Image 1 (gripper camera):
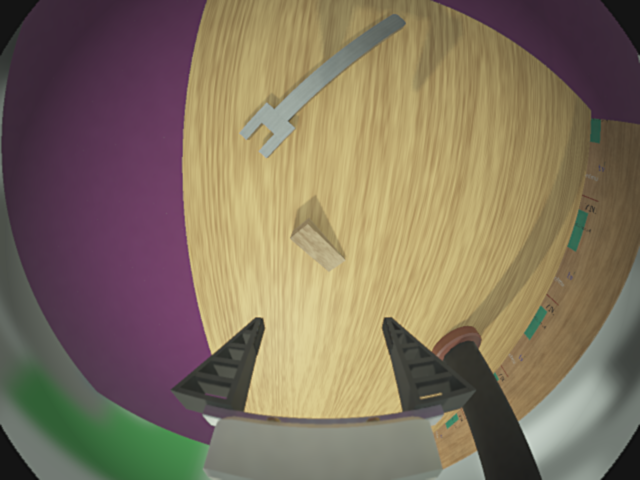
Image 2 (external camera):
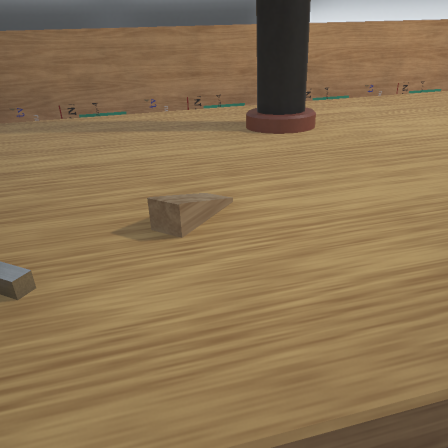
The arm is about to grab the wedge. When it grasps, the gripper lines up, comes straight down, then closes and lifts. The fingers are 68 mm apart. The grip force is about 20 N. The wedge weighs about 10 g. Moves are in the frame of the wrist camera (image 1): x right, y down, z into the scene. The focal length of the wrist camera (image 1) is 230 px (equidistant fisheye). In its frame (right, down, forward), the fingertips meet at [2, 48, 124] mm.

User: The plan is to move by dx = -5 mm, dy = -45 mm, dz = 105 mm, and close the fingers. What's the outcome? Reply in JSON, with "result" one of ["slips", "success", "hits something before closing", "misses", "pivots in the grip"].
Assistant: {"result": "slips"}

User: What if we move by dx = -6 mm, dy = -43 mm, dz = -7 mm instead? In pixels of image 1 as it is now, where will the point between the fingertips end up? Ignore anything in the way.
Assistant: [312, 248]

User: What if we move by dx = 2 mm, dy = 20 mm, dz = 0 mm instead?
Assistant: [326, 354]

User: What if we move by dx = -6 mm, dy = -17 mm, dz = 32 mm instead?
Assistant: [314, 284]

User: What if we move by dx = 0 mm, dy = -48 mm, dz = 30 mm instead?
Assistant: [322, 239]
